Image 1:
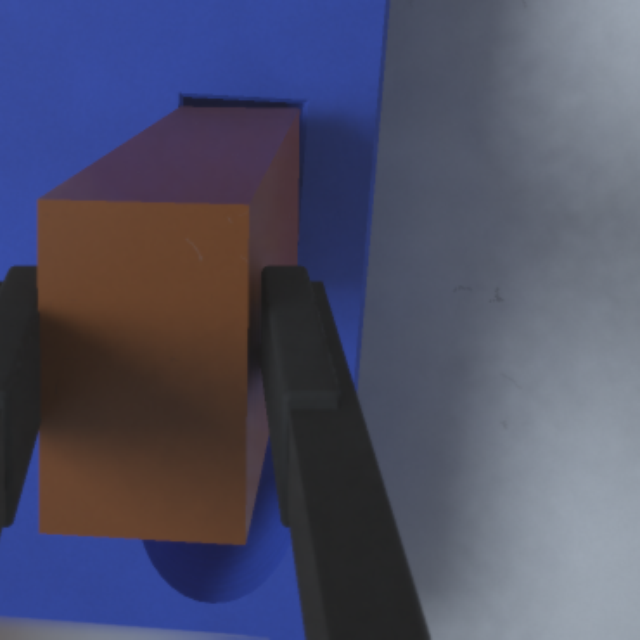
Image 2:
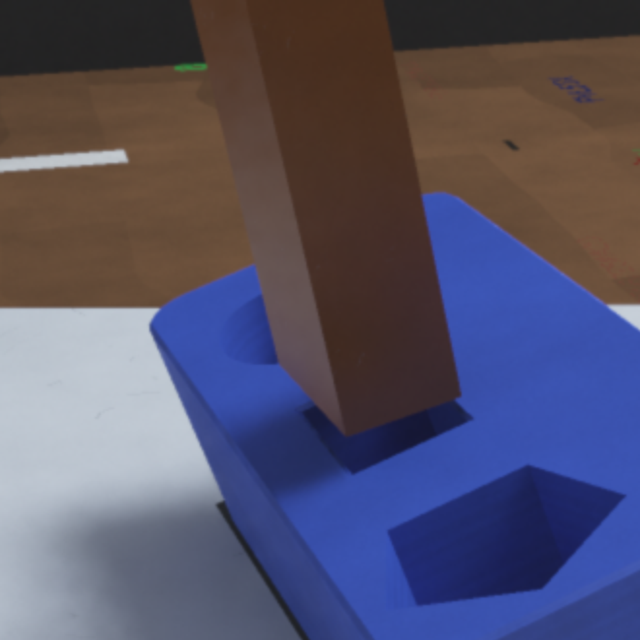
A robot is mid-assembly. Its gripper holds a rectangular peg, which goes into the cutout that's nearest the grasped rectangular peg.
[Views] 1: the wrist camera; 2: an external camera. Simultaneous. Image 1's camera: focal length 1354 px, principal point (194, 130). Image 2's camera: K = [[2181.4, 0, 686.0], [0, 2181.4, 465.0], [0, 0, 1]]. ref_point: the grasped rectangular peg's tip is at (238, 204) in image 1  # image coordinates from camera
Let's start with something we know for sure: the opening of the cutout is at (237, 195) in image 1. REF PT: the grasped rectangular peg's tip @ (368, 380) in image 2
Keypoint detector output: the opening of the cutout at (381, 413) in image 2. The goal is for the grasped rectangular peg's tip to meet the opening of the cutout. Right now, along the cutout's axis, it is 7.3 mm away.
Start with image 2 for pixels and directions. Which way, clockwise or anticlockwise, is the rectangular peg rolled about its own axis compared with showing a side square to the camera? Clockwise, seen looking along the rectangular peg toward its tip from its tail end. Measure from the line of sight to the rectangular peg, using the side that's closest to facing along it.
Anticlockwise

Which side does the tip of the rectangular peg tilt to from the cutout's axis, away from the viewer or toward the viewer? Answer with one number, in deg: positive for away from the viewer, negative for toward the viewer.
+4

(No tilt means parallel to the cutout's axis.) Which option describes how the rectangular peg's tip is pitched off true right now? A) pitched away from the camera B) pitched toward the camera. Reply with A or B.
A

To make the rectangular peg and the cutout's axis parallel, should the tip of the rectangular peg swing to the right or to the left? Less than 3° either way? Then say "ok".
Right

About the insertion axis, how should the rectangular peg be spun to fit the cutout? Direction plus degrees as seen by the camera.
CW 3°

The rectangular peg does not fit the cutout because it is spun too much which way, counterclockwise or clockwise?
counterclockwise
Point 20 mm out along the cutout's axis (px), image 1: (241, 221)
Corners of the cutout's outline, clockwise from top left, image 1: (183, 97), (303, 104), (290, 290), (173, 284)
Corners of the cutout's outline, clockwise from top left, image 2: (299, 407), (407, 359), (468, 419), (352, 472)
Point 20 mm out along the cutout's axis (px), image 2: (344, 320)
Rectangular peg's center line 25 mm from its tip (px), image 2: (341, 258)
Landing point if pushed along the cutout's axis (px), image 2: (381, 413)
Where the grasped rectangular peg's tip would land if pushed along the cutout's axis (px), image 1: (237, 195)
